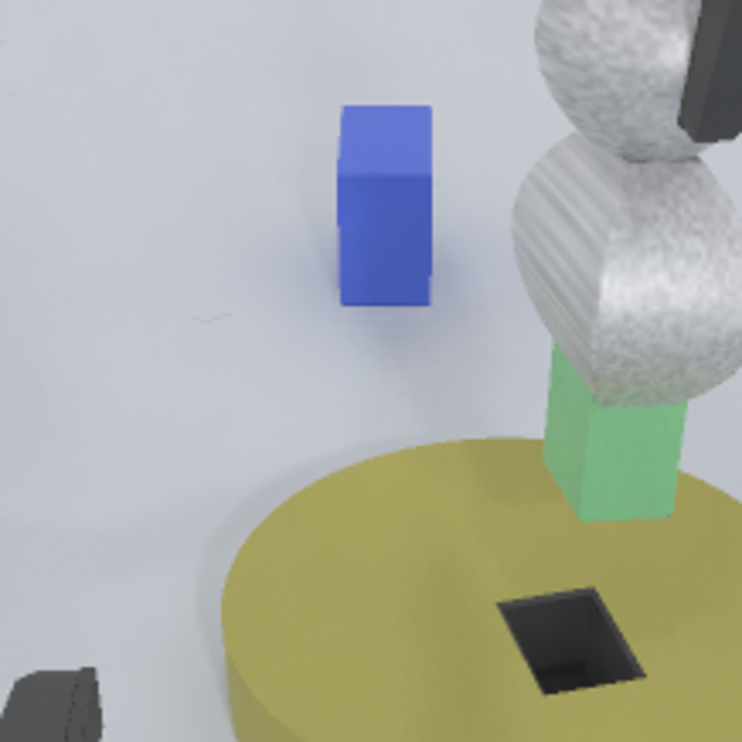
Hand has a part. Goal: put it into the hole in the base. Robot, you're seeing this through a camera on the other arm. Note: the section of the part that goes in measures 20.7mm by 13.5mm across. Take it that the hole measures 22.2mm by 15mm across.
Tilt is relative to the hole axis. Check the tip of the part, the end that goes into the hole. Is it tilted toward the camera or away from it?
Toward the camera
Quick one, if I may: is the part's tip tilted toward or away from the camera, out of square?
Toward
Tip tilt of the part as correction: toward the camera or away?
As correction, the tip should be tilted 9° away from the camera.
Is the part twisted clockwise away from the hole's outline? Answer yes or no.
Yes
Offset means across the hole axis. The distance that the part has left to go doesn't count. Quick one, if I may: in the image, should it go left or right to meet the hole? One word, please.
left
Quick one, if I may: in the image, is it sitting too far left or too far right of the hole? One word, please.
right
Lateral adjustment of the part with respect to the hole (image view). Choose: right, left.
Left
